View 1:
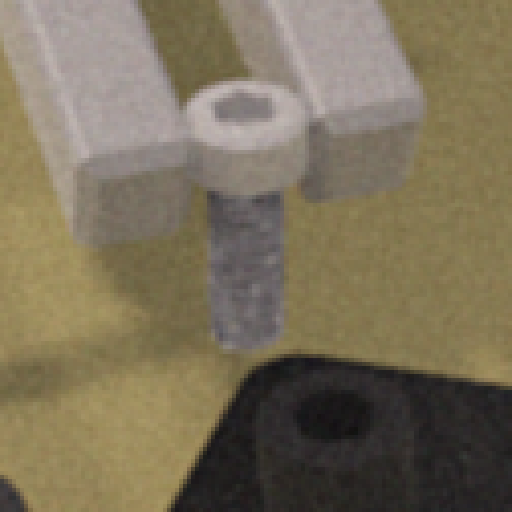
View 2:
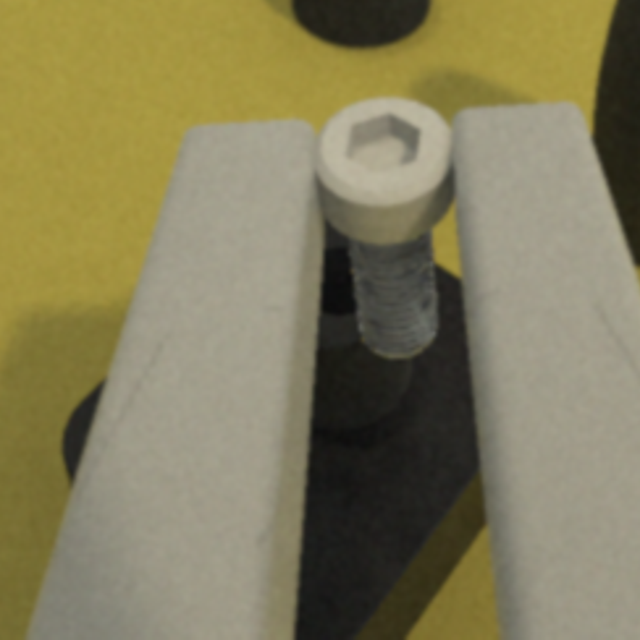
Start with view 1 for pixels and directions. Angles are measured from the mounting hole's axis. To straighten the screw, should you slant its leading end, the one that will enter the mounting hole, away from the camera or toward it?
away
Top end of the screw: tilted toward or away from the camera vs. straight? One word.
away
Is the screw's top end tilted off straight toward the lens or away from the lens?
Away from the lens, 2 degrees.
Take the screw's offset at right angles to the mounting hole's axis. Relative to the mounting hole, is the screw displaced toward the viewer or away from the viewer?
Away from the viewer
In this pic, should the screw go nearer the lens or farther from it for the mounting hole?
Nearer
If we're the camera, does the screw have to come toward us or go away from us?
toward us
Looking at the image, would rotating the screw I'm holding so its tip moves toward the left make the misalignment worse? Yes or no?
Yes
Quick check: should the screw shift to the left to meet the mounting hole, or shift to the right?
It should shift to the right.
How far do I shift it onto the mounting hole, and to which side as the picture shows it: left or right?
8.2 mm to the right
